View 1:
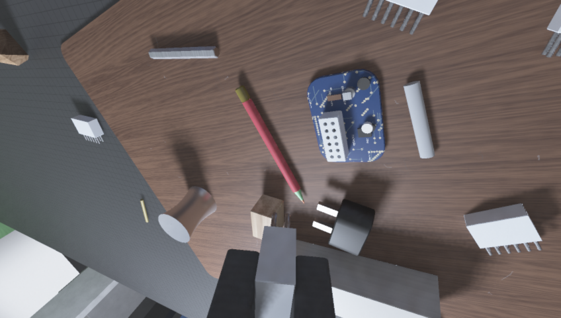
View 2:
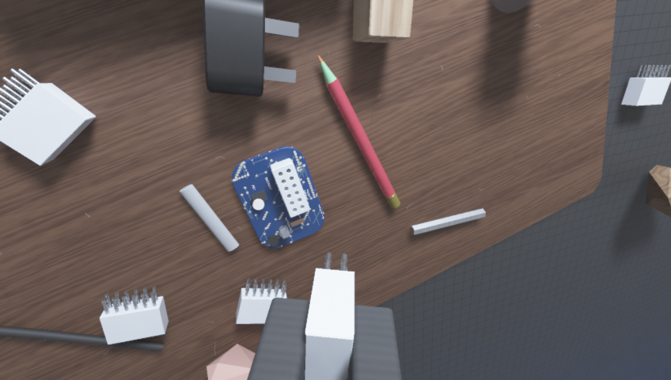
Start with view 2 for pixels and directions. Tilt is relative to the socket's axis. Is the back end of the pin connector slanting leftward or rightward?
It slants leftward.
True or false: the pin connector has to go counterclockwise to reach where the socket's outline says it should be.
True.
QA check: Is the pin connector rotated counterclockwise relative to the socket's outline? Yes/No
No
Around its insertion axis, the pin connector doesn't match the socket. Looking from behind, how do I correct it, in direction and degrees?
Counter-clockwise by 19°
